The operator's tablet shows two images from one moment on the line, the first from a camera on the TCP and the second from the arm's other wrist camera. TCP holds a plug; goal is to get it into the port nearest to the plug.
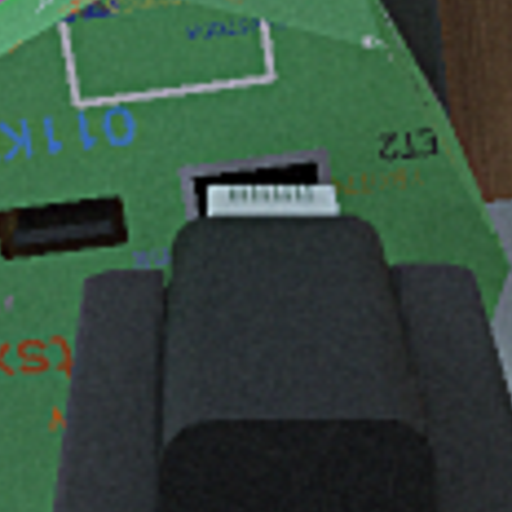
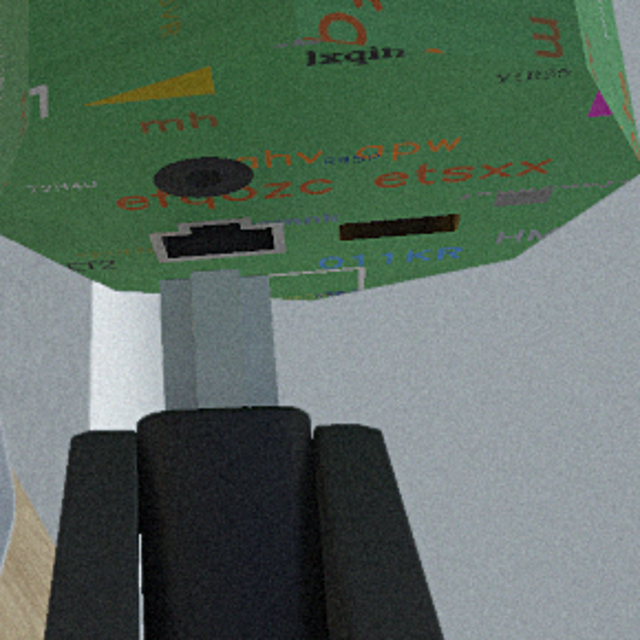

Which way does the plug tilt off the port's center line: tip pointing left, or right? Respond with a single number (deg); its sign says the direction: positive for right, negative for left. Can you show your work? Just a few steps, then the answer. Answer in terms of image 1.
Tip at (270, 217)
30 mm back along its center line: (284, 372)
If it were straight, that would be at (284, 372)
The difference has a component of 0.0 px right
At about 13.26 px/mm, that's 0.0 / 13.26 = 0.0 mm
Its back end leans asin(0.0 / 30) = 0° that way
=> 0
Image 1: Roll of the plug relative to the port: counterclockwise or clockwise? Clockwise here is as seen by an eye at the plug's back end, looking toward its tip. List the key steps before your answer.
Across its tip, its midline runs from (208, 218) to (332, 216)
Matched to the port, that would run from (208, 225) to (332, 209)
So it's rolled about 7° clockwise
=> Clockwise
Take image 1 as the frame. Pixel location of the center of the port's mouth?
(259, 202)
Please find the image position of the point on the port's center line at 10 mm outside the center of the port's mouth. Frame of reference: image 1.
(262, 244)
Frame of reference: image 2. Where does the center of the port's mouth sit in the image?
(218, 242)
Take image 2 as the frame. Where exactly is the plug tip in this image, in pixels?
(212, 285)
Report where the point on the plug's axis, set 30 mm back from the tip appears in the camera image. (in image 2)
(230, 569)
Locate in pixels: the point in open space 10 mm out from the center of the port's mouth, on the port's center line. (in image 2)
(224, 330)
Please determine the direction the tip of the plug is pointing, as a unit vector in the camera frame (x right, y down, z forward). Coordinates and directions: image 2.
[-0.04, -0.93, 0.36]
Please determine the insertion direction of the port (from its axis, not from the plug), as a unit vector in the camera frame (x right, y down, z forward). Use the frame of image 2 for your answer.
[-0.04, -0.93, 0.36]
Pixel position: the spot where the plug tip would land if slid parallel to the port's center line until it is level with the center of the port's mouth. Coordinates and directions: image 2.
(210, 244)
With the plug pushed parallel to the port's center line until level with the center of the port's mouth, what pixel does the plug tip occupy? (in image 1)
(268, 198)
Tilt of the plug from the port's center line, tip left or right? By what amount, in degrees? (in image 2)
0°
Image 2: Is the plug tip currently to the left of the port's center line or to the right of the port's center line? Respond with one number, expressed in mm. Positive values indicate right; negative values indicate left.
-0.9
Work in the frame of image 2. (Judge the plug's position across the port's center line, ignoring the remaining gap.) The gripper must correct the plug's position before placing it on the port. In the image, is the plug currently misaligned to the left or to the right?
To the left
